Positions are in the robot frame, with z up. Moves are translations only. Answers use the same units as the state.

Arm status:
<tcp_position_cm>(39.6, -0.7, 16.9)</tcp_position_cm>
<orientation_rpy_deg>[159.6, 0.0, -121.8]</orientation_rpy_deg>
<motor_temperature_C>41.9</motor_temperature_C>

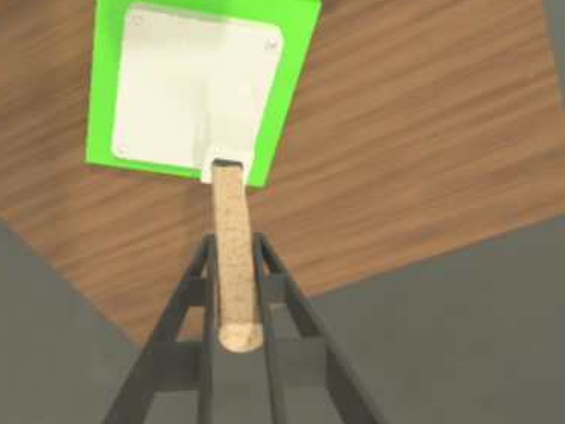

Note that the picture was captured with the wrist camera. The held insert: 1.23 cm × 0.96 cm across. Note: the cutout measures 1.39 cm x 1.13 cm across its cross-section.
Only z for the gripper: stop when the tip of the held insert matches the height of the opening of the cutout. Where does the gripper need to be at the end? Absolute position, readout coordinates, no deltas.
(39.6, -0.7, 16.6)
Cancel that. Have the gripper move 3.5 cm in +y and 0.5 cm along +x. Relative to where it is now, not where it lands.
(0.5, 3.5, 0.0)
